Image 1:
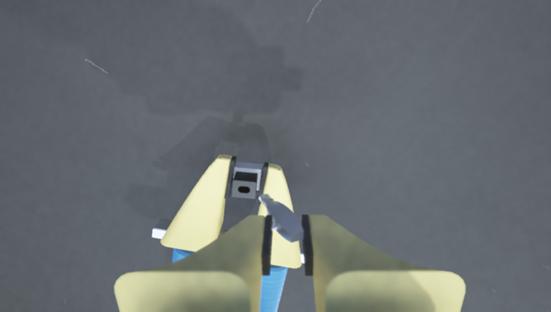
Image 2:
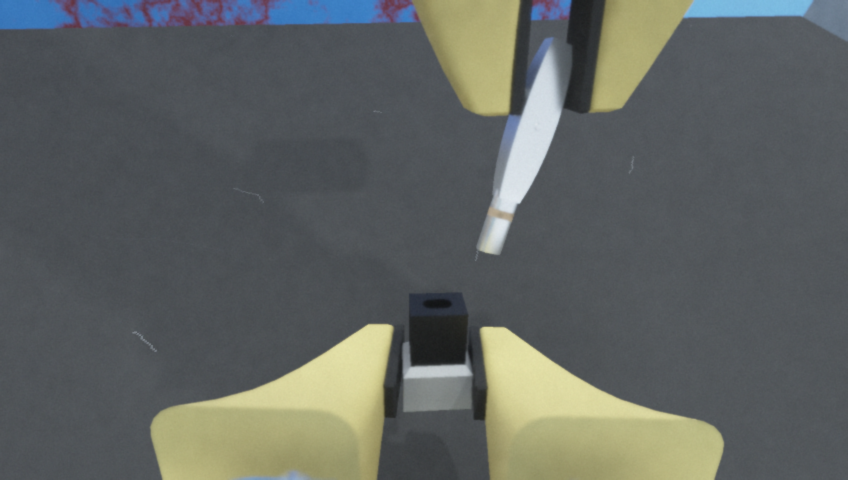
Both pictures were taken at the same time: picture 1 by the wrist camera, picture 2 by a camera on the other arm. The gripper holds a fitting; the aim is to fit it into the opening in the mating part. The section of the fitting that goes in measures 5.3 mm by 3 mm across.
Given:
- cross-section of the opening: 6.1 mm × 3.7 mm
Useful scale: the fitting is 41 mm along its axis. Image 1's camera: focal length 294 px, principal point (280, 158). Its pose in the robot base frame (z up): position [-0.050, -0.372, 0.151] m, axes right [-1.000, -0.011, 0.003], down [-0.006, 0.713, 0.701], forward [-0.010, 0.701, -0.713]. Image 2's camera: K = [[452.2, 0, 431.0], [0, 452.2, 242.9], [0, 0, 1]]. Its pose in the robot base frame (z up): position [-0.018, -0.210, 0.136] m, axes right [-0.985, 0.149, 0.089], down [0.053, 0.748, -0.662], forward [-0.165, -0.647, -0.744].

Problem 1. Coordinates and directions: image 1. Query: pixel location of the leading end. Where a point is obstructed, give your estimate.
(264, 197)
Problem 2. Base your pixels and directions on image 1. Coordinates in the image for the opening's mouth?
(244, 189)
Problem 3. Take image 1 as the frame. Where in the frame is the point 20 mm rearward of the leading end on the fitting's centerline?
(277, 213)
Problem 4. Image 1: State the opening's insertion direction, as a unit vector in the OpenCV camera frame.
[-0.01, -0.32, 0.95]
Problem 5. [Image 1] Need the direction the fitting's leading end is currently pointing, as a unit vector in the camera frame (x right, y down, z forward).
[-0.31, -0.19, 0.93]
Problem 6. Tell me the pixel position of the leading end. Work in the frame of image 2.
(487, 251)
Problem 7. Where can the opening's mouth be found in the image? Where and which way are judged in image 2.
(437, 303)
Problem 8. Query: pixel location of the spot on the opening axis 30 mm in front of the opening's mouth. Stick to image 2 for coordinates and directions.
(441, 157)
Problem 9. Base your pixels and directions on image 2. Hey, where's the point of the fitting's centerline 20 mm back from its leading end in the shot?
(521, 154)
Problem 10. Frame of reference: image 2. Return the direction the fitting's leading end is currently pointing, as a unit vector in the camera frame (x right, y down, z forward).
[-0.29, 0.93, 0.21]
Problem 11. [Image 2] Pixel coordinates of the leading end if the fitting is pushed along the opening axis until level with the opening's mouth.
(484, 296)
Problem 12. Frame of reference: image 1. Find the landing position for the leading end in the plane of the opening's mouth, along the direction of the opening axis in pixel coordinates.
(265, 187)
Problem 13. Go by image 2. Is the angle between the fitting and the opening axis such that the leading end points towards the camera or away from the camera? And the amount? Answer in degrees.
11° towards
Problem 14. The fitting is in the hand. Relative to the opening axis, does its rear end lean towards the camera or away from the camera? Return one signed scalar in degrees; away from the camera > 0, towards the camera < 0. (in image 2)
11
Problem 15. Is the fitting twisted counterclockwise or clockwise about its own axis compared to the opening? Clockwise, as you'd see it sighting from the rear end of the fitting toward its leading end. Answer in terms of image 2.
Counterclockwise
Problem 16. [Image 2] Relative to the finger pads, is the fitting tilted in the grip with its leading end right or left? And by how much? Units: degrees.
19° left
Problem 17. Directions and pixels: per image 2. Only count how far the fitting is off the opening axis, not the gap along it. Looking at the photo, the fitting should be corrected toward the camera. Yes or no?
Yes
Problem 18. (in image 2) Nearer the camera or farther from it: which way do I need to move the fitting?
Nearer the camera.
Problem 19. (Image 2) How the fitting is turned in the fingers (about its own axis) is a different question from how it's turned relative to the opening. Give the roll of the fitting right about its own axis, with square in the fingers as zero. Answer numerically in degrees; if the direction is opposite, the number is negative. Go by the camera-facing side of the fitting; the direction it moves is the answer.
8
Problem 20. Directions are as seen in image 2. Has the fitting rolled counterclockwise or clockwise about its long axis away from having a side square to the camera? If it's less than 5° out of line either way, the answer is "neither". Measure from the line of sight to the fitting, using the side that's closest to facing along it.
Counterclockwise
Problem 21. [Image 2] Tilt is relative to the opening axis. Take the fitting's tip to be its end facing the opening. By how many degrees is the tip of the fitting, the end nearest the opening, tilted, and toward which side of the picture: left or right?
15° to the left
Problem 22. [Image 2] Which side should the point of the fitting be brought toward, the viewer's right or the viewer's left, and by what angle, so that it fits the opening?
The viewer's right, 15°
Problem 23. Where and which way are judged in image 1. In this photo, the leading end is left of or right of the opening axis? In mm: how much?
10.0 mm right
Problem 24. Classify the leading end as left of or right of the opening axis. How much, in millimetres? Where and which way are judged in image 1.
10.0 mm right
